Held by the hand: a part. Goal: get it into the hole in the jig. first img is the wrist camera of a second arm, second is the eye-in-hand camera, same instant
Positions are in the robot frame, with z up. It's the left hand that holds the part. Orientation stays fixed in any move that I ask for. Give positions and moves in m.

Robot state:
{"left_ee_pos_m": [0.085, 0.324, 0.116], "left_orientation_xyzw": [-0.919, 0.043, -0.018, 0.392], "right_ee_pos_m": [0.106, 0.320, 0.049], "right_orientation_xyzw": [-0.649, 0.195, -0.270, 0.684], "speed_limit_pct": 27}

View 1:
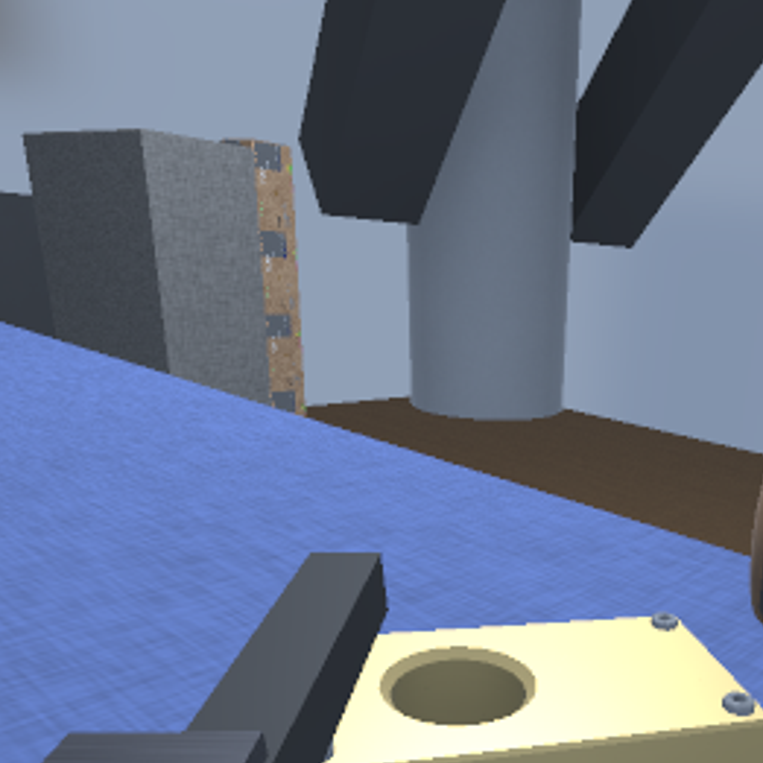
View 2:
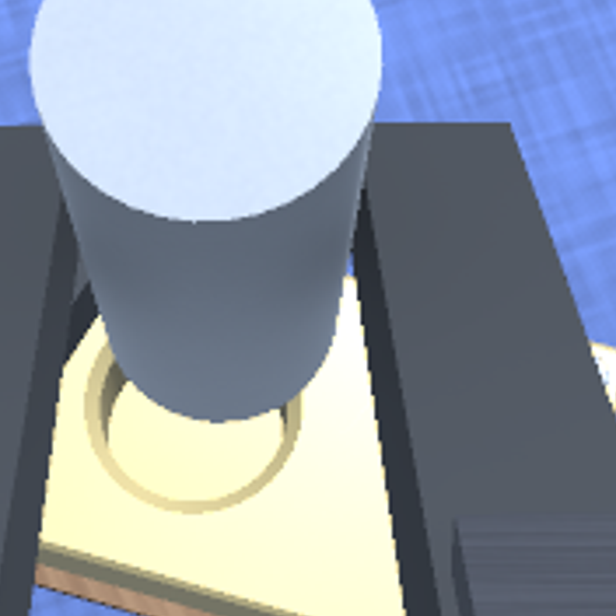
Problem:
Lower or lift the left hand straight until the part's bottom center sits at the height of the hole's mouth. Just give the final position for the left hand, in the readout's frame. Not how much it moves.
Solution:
[0.085, 0.324, 0.063]
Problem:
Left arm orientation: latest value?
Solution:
[-0.919, 0.043, -0.018, 0.392]
